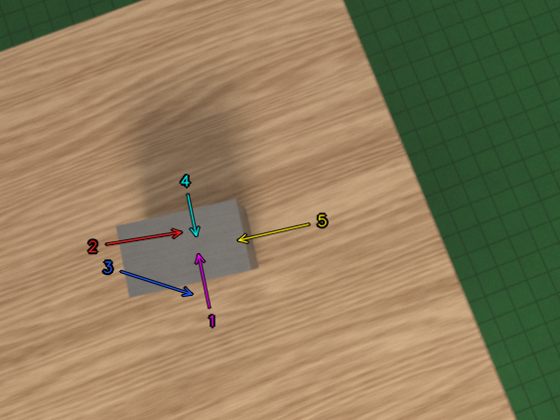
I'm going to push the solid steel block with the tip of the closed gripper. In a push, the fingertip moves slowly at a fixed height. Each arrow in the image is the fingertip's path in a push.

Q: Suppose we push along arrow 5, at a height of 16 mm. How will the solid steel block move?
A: It slides along with almost no turn.
